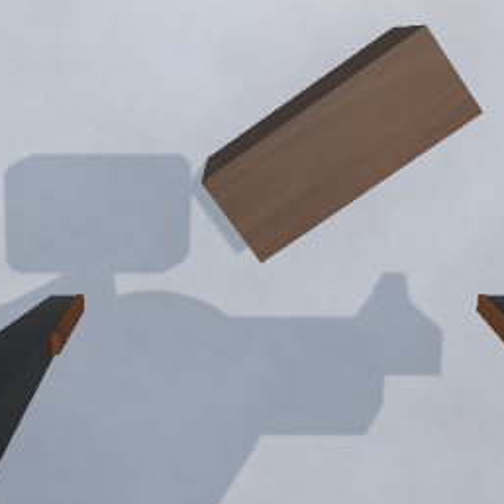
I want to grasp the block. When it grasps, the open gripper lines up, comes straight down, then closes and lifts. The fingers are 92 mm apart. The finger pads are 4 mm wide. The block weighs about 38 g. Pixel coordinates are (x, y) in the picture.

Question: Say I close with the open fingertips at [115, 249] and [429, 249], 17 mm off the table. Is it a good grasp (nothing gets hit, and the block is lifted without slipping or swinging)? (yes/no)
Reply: no
